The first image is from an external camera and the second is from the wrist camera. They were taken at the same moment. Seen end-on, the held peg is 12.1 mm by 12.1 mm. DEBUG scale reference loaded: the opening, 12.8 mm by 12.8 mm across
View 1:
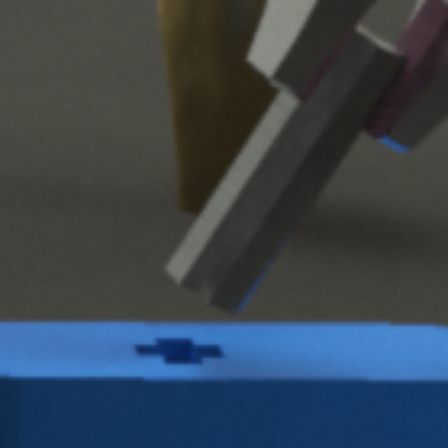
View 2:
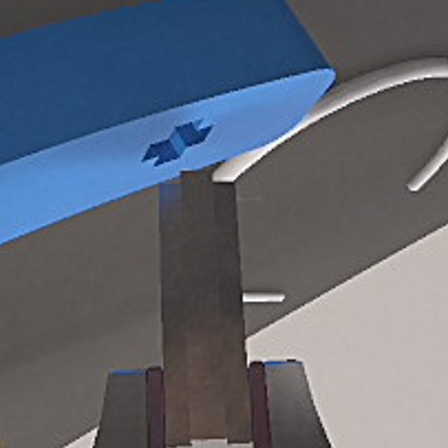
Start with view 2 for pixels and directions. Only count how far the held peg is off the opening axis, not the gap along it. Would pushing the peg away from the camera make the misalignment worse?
No

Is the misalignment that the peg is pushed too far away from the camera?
No

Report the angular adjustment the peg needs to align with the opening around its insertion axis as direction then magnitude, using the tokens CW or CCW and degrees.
CW 20

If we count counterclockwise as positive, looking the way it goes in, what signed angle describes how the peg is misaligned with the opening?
20°

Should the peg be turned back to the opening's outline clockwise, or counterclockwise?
clockwise

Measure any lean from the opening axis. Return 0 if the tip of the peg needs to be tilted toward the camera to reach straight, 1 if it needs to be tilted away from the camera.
0

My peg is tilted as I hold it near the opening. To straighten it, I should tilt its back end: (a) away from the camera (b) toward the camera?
a

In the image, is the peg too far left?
Yes

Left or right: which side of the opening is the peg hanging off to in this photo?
left

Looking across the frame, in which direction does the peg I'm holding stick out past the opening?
To the left.

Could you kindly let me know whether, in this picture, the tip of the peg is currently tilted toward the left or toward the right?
The tip is tilted toward the right.

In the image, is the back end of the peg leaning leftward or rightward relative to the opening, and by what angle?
Leftward, 23°
